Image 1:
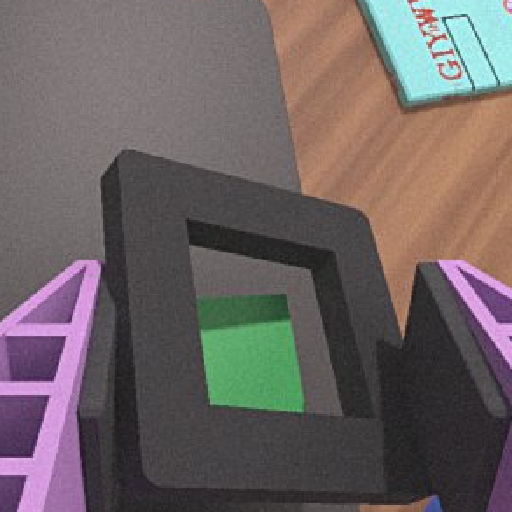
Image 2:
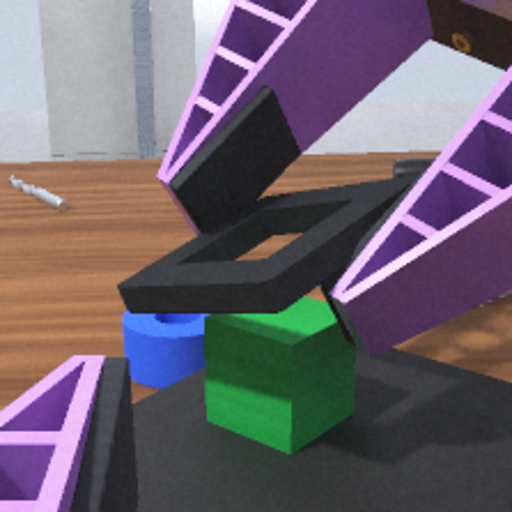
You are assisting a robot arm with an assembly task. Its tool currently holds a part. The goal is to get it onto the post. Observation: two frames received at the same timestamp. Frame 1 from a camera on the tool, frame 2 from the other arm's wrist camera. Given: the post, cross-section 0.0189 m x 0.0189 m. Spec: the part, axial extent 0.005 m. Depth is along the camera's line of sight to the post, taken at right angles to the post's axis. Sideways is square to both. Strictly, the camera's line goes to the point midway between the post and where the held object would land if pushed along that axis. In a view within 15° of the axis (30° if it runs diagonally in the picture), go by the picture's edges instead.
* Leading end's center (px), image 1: (255, 336)
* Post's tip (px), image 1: (230, 367)
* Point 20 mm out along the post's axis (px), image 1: (288, 333)
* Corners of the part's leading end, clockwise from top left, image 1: (98, 170), (343, 229), (415, 506), (118, 500)
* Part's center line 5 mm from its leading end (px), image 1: (279, 318)
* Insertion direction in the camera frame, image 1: [-0.26, 0.35, 0.90]
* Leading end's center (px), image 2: (274, 259)
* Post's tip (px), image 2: (281, 313)
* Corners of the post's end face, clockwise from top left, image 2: (203, 317), (271, 287), (357, 310), (292, 345)
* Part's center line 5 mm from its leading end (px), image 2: (264, 232)
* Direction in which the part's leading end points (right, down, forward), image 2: [0.35, 0.88, 0.31]
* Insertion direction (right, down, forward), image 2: [0.01, 0.93, 0.37]
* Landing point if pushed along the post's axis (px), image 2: (274, 317)
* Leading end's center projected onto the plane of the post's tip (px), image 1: (228, 353)
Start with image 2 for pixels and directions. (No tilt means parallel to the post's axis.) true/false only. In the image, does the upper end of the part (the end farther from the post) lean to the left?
true
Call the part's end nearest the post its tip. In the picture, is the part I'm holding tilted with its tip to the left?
No
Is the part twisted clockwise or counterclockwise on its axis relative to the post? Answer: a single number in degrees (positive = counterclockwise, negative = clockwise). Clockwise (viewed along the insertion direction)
-6
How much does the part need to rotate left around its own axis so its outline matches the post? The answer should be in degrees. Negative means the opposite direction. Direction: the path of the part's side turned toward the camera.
-6
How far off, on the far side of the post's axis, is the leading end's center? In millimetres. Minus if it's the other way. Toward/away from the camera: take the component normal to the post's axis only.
-1
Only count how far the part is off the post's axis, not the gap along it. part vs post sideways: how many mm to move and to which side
1 mm, right
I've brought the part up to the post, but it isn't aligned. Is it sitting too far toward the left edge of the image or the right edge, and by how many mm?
The left edge, 1 mm
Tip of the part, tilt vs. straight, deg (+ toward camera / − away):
2°
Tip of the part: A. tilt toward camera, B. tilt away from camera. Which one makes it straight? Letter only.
B
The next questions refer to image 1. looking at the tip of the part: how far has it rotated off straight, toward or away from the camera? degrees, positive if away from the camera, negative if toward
-20°
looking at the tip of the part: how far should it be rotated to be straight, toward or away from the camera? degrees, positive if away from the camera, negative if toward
+20°
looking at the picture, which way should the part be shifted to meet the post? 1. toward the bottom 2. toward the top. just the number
1
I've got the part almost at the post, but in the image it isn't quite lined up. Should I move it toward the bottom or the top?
bottom
